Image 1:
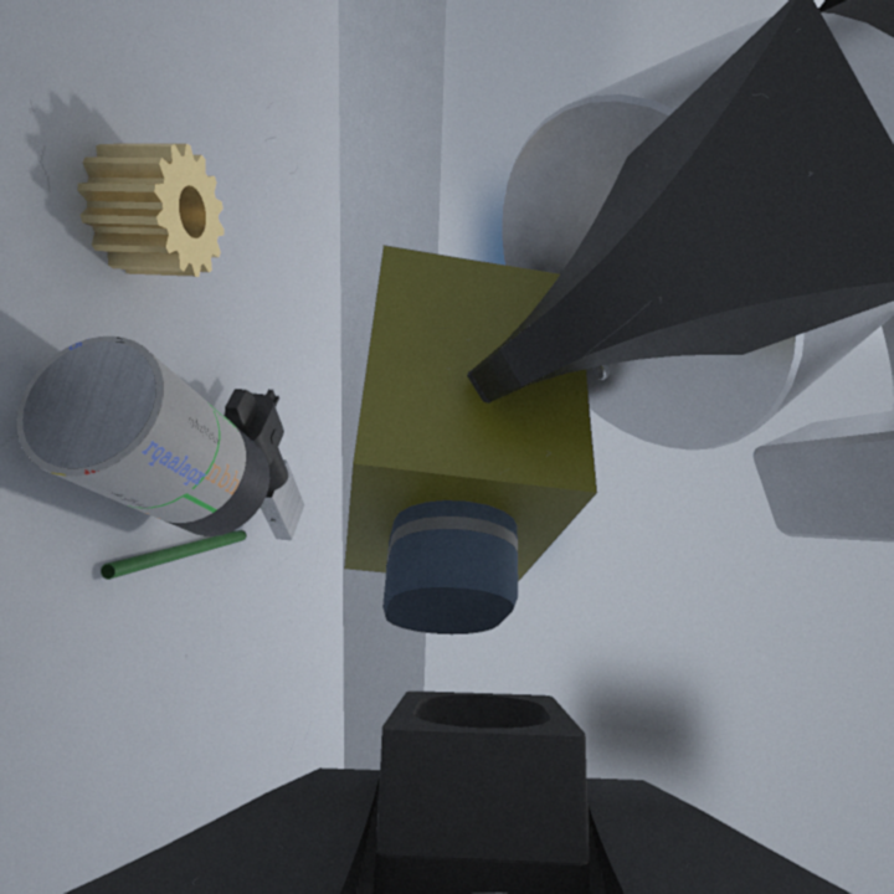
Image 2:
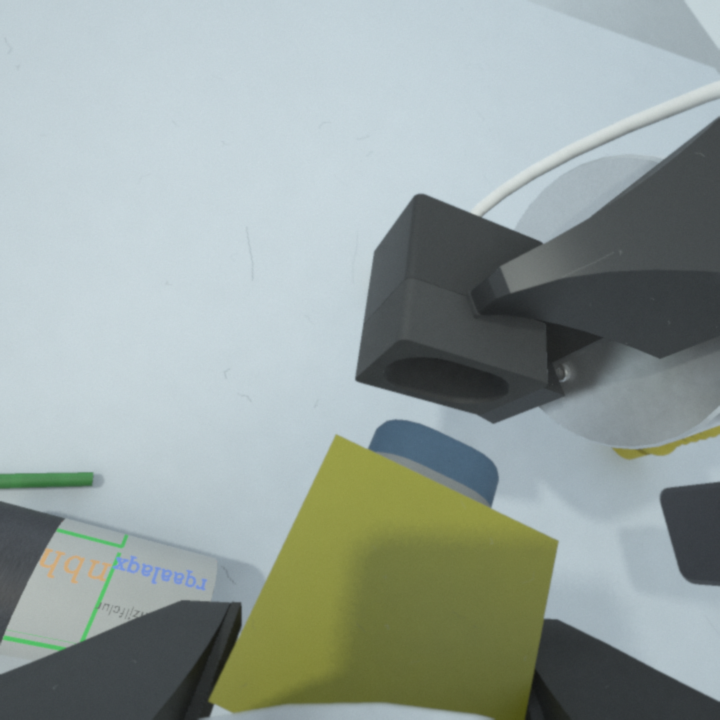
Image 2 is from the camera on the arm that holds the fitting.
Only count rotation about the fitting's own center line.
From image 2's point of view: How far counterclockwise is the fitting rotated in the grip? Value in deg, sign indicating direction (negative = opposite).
-12
